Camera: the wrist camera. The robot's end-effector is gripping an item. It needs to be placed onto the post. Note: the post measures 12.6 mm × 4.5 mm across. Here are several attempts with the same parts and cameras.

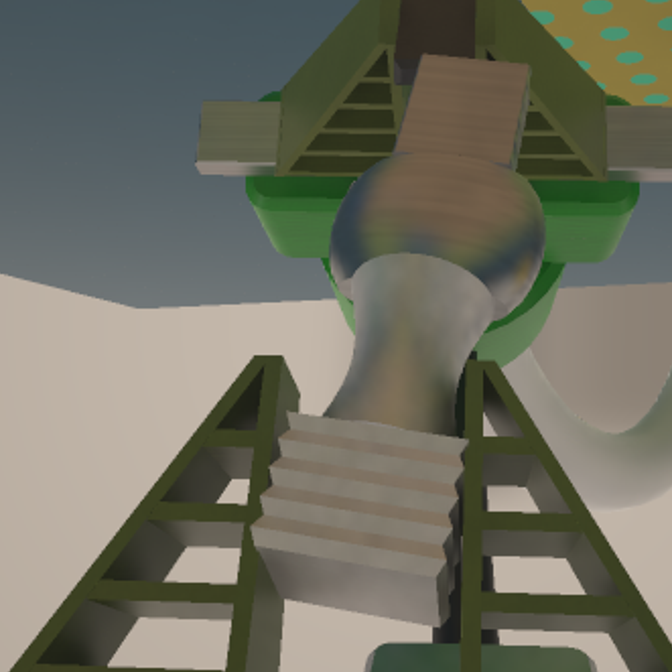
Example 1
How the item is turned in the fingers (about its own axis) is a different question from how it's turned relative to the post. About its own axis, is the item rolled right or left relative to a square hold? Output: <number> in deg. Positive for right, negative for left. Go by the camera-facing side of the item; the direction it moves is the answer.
-1.0
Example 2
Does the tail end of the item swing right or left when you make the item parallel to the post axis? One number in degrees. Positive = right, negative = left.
8.5
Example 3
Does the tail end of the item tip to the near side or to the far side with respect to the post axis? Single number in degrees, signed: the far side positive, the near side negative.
13.7
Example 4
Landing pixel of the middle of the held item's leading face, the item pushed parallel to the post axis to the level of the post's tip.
(475, 73)

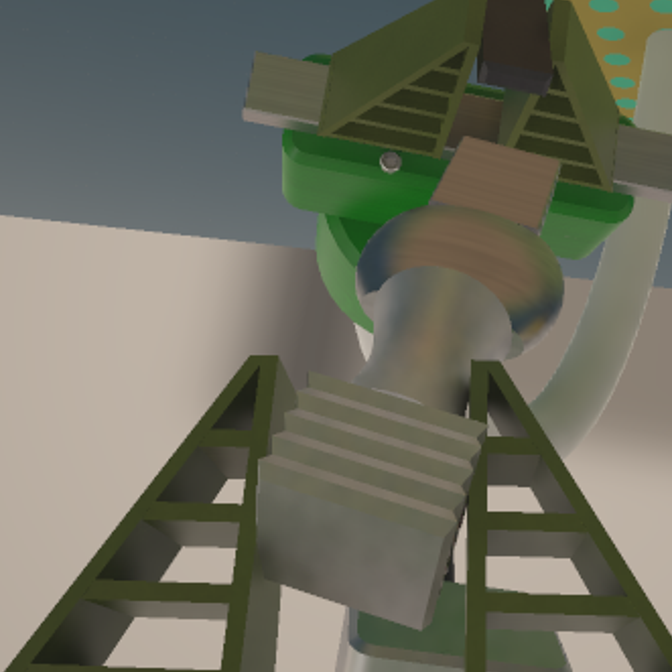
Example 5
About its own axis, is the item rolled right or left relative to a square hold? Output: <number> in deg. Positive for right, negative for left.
8.6
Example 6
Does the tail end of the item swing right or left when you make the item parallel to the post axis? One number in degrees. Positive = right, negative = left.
12.6
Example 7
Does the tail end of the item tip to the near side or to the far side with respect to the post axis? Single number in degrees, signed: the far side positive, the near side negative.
-6.2
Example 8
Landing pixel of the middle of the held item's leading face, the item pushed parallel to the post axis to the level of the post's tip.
(505, 105)

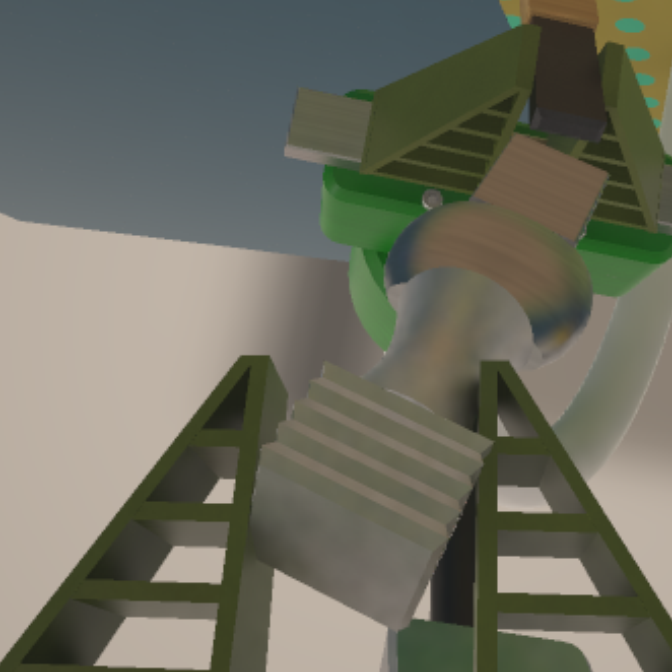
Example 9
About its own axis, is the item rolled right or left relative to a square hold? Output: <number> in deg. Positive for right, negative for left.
14.6
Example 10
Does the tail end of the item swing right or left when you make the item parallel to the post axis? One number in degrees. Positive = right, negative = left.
17.7
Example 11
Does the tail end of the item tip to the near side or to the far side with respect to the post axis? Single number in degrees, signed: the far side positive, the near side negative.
-6.7
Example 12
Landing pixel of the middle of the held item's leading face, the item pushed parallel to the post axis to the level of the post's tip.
(551, 126)

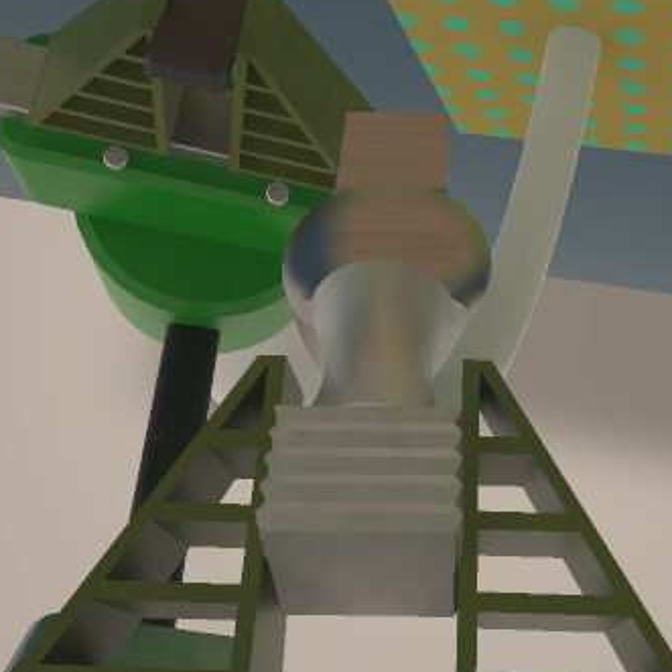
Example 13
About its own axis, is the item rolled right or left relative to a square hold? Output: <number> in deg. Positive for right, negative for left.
0.0
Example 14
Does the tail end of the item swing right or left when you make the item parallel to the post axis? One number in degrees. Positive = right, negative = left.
0.0
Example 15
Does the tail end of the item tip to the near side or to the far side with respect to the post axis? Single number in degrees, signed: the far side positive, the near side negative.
0.0
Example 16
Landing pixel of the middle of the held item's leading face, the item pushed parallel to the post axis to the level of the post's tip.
(397, 133)

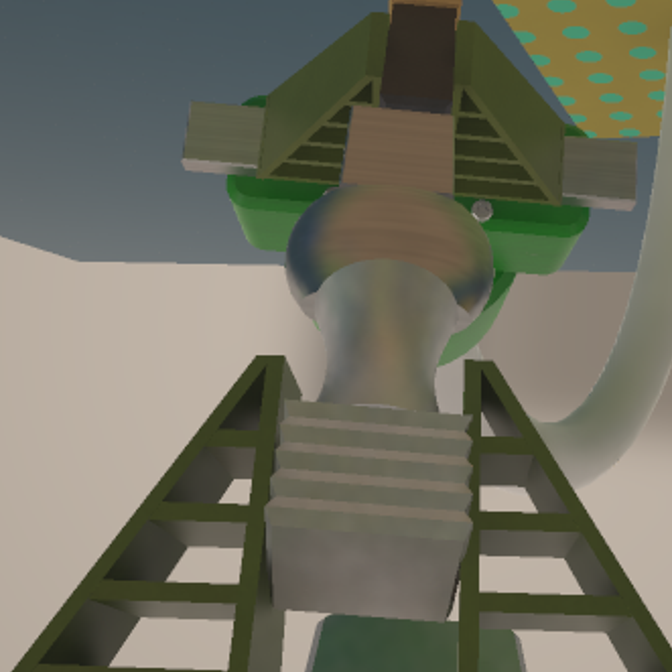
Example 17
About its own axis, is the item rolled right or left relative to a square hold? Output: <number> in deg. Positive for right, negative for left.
6.4
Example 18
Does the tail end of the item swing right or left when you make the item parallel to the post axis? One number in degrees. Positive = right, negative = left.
-0.9
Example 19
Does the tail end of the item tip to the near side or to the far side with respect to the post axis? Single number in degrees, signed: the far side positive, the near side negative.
1.2
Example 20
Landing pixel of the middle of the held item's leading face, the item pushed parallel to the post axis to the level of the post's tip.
(405, 95)

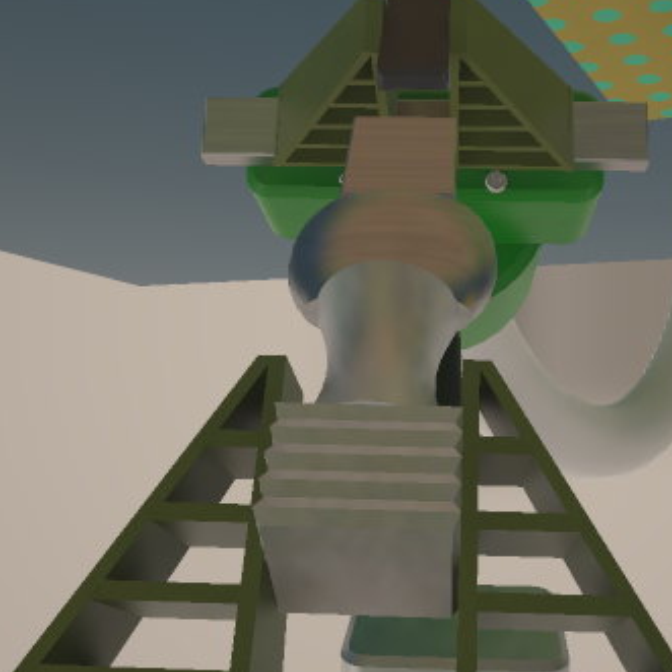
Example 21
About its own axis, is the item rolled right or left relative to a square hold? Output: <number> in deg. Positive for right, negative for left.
0.0
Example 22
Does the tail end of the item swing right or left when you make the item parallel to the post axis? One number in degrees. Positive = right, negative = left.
0.0
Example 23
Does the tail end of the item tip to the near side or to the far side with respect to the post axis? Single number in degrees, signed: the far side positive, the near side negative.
0.0
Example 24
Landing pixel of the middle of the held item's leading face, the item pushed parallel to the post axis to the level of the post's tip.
(411, 82)

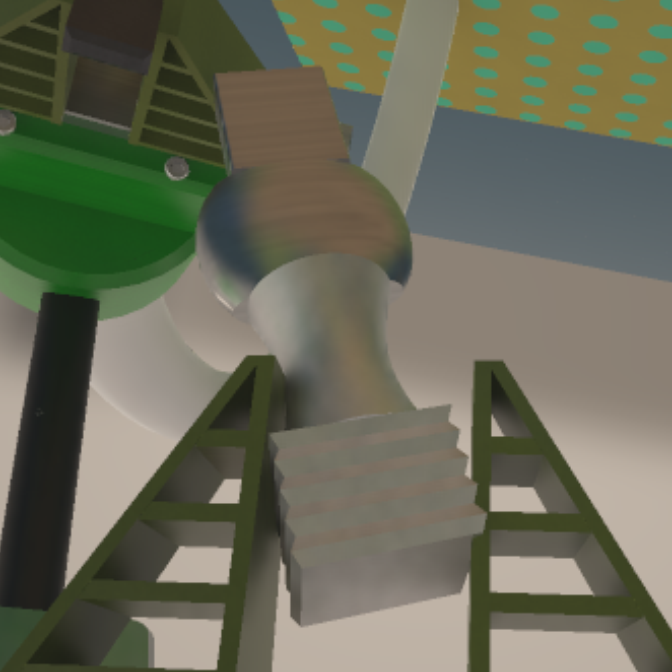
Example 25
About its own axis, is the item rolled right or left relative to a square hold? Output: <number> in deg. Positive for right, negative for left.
7.7
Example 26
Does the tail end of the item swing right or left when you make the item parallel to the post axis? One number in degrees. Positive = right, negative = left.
-11.4
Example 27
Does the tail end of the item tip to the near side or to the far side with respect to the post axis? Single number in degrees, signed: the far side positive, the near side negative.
2.8
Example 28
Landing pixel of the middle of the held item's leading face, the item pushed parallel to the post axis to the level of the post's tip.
(269, 83)

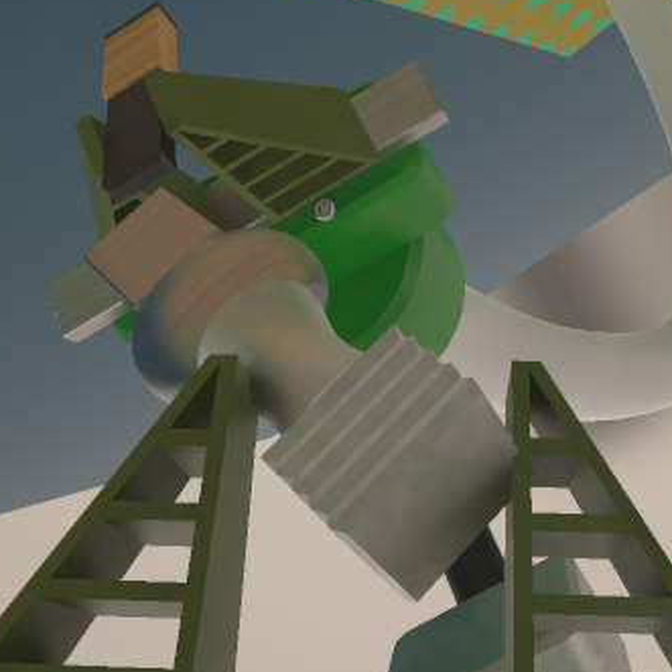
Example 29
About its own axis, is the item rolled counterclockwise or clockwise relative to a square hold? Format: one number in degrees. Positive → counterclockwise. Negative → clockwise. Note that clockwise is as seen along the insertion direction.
30.2
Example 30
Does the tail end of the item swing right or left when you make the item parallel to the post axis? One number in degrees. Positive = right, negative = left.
-22.3
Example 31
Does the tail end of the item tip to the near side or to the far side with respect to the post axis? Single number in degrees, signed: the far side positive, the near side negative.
-12.7
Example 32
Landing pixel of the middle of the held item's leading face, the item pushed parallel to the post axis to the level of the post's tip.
(138, 180)
